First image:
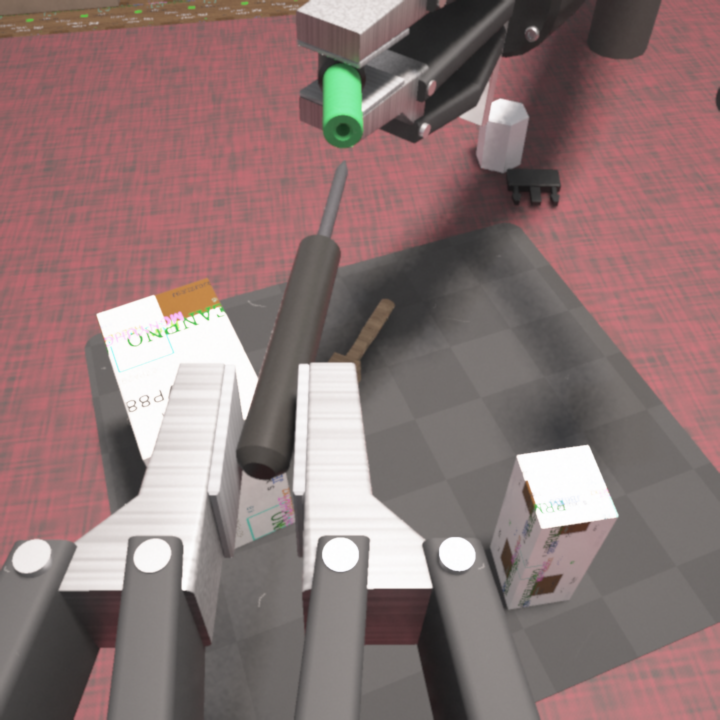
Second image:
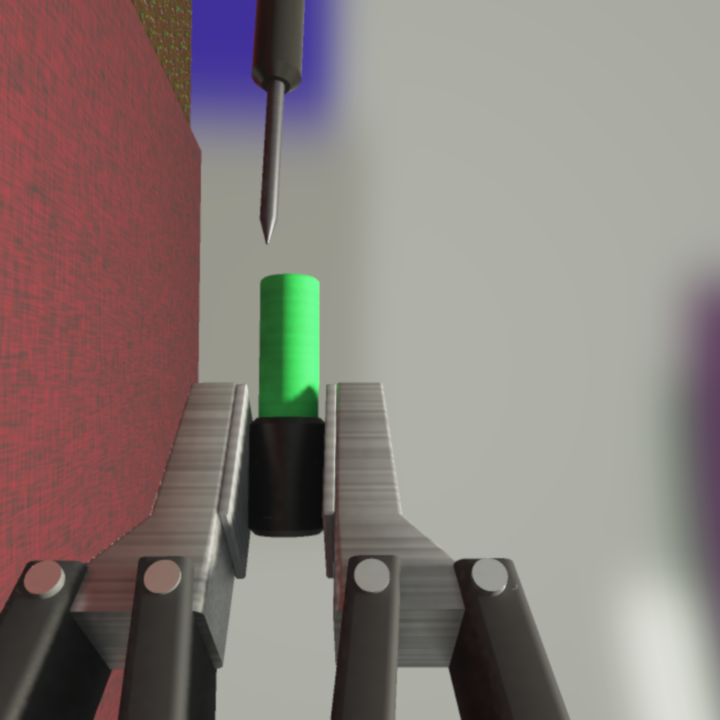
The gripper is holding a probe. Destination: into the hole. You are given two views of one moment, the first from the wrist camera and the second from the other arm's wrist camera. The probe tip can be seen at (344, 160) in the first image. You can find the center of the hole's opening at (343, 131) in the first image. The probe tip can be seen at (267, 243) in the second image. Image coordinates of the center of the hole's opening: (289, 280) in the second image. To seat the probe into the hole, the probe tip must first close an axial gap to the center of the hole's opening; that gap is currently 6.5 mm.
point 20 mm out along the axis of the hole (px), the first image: (344, 180)
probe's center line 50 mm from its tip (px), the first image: (306, 299)
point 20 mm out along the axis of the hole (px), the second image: (290, 170)
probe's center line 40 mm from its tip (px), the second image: (277, 55)
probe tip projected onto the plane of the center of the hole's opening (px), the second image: (266, 279)
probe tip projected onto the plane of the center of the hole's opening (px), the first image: (344, 145)
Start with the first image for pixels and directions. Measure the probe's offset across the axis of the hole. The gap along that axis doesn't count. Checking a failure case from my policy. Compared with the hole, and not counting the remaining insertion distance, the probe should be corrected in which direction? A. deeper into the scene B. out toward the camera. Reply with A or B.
B
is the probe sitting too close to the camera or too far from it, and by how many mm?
too far from the camera, 4 mm
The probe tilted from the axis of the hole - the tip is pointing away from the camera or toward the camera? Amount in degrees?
away, 1 degree
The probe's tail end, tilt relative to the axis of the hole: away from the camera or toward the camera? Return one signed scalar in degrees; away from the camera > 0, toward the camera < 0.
-1
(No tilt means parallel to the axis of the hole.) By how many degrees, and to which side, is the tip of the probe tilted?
10° to the right
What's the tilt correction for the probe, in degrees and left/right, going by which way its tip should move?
10° left
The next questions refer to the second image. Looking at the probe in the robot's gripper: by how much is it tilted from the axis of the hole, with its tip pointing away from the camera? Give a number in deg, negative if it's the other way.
-10
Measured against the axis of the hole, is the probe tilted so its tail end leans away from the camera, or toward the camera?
away
